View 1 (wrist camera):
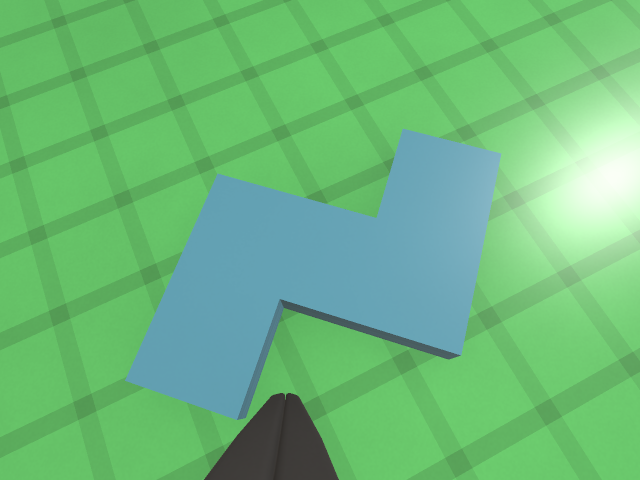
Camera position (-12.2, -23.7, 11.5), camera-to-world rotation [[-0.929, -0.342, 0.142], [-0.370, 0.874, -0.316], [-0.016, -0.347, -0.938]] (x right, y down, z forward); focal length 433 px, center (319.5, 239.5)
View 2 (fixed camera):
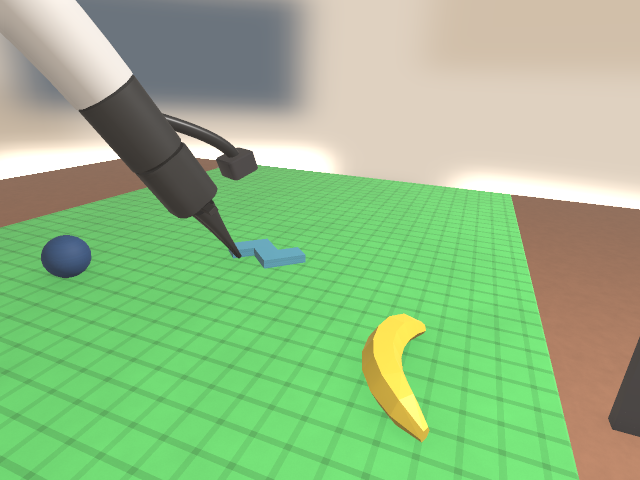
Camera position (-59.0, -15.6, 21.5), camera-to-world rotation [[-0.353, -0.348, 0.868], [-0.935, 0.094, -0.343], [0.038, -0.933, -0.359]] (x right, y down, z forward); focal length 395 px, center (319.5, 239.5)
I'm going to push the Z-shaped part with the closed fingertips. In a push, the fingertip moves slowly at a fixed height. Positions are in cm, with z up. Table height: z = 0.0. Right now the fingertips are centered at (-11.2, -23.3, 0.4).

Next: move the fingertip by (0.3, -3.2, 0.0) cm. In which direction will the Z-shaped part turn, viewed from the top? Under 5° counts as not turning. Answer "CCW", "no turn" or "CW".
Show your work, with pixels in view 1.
The push goes from (285, 401) to (324, 275).
In view 1, it goes mostly up.
The center of mass is at (329, 263).
The push's line passes through the center of mass.
Pushing up, through the center of mass, slides it with almost no turn.
Answer: no turn
